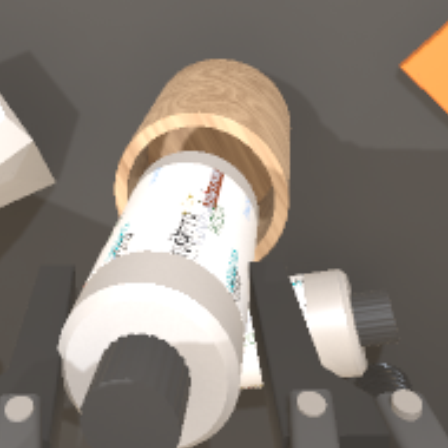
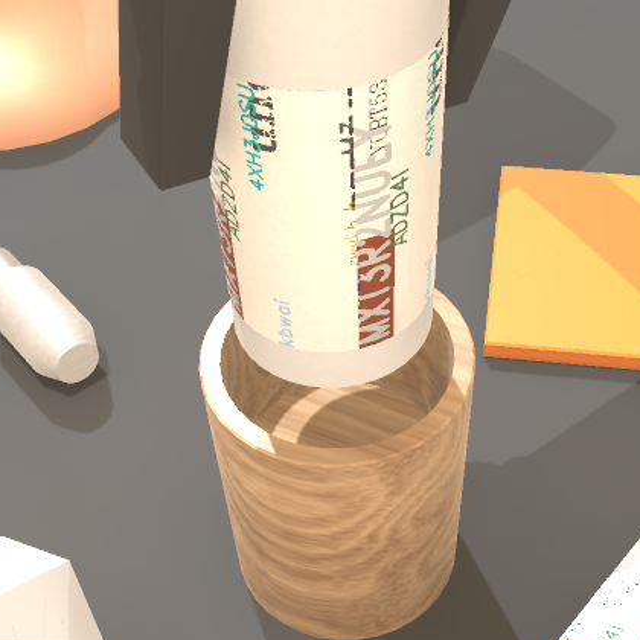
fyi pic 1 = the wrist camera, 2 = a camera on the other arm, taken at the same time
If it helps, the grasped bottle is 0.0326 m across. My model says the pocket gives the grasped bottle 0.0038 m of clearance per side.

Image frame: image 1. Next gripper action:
It's lined up and straight, so guide it straight in.

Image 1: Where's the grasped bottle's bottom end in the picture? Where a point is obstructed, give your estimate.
[195, 208]

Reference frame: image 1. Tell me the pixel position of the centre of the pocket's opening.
[199, 197]

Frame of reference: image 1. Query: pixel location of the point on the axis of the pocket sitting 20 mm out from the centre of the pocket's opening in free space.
[189, 231]

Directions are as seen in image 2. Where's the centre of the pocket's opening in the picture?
[337, 354]

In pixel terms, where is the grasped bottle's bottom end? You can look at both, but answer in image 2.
[333, 320]

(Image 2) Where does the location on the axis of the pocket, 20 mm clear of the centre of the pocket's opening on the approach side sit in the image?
[332, 267]

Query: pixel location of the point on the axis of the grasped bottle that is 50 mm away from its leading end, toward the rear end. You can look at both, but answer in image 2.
[318, 39]

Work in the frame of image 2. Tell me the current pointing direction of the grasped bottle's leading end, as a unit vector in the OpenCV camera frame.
[0.01, 0.53, 0.85]

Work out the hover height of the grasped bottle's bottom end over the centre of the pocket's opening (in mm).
7.9 mm

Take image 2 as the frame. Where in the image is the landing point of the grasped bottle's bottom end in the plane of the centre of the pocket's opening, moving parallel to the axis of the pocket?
[335, 353]

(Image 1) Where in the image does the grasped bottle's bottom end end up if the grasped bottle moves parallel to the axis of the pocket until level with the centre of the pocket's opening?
[199, 195]

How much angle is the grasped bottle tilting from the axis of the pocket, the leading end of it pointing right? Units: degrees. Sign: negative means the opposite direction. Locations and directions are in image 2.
0.0
